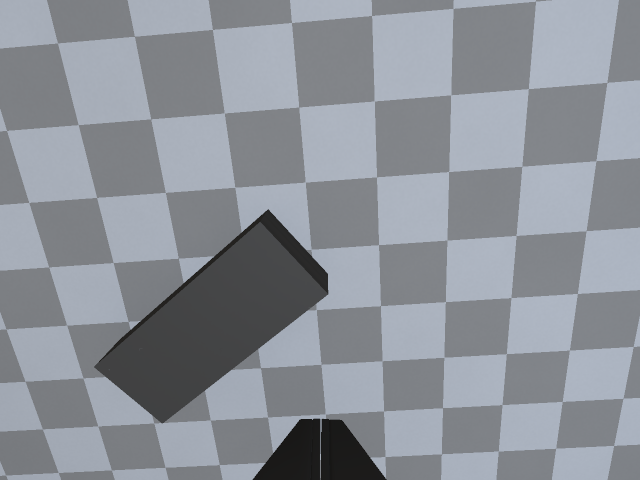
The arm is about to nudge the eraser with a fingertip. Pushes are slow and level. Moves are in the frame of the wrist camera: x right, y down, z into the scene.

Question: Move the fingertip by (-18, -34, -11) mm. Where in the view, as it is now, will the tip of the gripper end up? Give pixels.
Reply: (247, 310)

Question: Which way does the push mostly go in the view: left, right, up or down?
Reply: up

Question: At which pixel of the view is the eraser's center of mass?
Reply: (213, 319)

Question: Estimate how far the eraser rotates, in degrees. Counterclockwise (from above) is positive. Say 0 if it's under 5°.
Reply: 25

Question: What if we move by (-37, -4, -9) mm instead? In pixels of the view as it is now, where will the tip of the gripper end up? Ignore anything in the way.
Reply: (173, 427)
